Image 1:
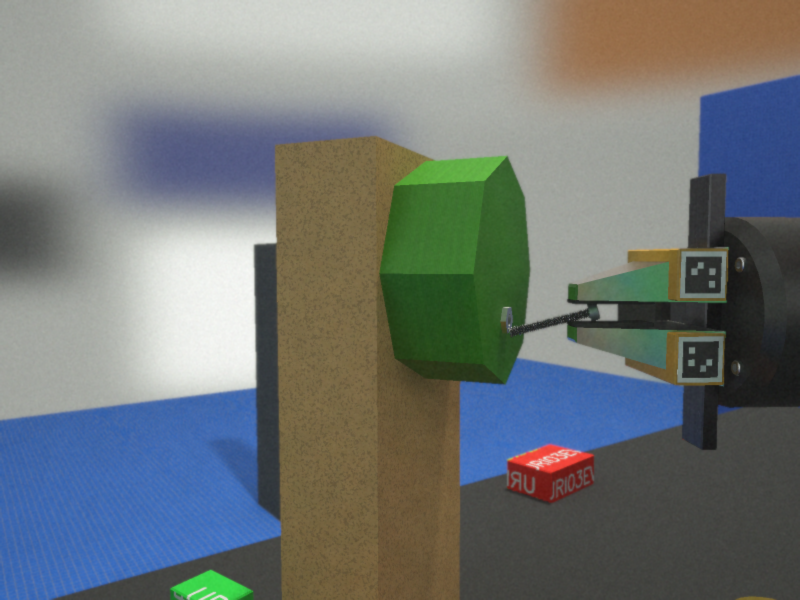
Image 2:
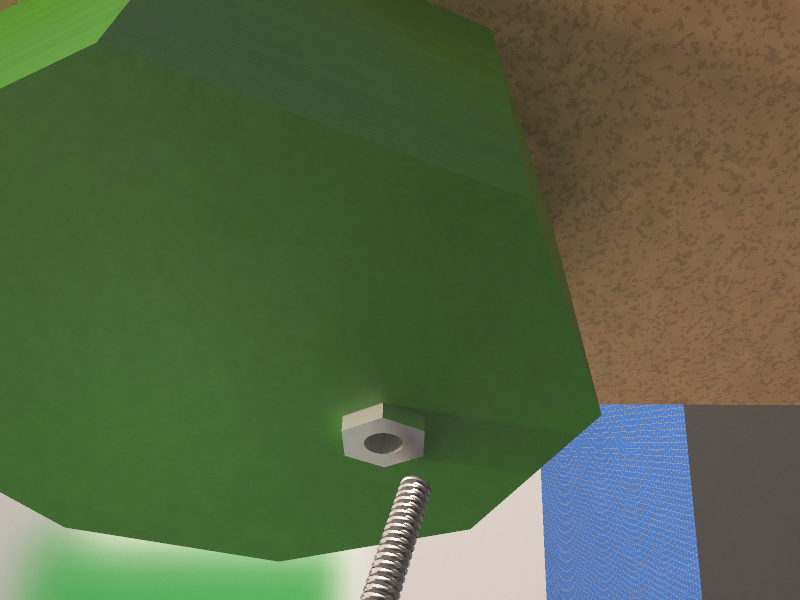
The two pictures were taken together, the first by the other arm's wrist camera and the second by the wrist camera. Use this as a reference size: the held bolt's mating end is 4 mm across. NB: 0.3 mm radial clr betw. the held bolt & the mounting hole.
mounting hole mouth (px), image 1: (509, 320)
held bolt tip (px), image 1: (509, 332)
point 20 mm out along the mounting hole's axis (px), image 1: (564, 322)
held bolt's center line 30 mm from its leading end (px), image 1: (592, 312)
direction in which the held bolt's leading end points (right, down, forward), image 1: [-0.94, 0.26, 0.21]
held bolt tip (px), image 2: (416, 485)
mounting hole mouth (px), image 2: (383, 443)
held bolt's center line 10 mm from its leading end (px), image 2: (393, 556)
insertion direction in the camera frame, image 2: [0.00, -0.72, 0.70]
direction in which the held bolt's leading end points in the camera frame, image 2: [0.27, -0.54, 0.80]
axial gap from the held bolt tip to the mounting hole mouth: 1.7 mm
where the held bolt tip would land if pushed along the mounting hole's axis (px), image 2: (416, 472)
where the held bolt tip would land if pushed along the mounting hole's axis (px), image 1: (504, 332)

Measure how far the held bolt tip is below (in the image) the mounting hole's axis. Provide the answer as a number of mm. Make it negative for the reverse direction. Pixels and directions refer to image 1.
4.6

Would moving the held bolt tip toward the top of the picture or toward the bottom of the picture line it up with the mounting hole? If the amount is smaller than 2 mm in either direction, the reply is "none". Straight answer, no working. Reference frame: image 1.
up

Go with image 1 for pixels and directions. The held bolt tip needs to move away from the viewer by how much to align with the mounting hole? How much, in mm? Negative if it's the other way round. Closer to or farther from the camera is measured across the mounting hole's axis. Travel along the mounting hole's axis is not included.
6.3

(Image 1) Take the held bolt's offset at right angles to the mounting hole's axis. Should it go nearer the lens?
No

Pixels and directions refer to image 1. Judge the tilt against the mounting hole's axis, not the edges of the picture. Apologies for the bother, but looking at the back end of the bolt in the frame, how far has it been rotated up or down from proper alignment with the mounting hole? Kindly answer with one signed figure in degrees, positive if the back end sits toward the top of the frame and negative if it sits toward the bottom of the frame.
+17°

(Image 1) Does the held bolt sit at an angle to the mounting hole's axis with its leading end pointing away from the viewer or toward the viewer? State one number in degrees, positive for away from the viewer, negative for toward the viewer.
-10

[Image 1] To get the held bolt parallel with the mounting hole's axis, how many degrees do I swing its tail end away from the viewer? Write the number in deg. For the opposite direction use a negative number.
-10

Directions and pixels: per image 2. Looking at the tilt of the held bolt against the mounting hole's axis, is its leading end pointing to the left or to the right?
right

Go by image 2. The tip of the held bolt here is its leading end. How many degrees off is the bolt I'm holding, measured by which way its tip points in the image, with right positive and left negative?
15°
